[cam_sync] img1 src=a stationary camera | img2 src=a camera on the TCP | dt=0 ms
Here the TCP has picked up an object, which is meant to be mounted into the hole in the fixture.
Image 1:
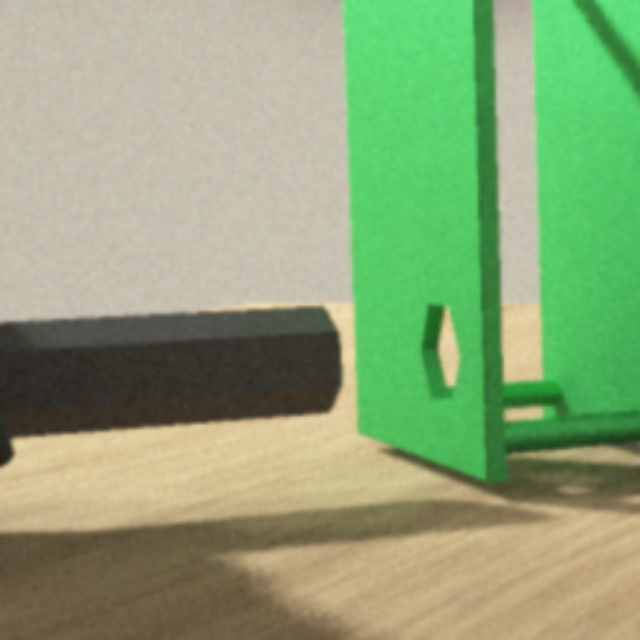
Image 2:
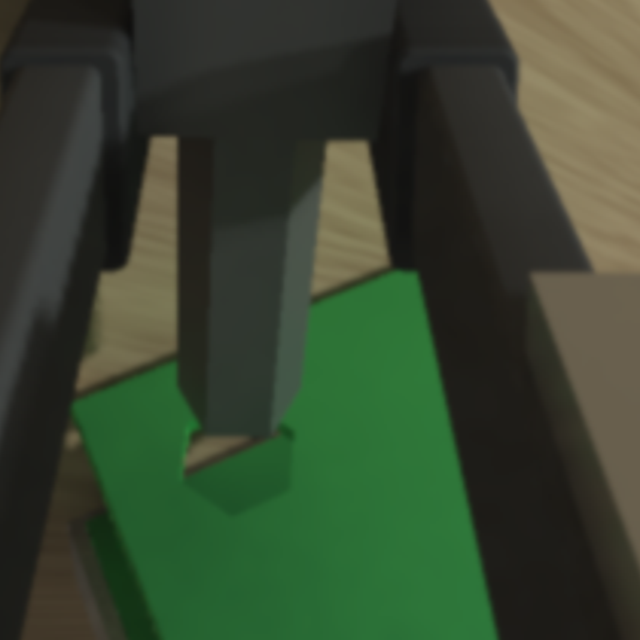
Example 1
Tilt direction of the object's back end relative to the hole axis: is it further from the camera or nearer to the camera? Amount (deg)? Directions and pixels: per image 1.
further, 2°
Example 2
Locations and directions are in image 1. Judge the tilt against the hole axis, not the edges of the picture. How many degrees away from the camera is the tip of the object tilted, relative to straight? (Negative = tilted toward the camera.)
-2°
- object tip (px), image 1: (331, 359)
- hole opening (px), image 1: (439, 353)
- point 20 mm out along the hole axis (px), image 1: (310, 361)
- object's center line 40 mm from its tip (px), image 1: (46, 377)
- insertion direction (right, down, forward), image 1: [0.90, -0.05, 0.44]
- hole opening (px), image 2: (238, 455)
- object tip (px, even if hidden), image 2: (238, 390)
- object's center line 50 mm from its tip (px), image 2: (253, 125)
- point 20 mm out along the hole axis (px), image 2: (239, 375)
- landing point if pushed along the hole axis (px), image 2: (237, 457)
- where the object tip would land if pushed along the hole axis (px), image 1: (439, 352)
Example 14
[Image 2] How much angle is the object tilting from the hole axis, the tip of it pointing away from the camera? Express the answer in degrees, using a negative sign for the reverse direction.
-1
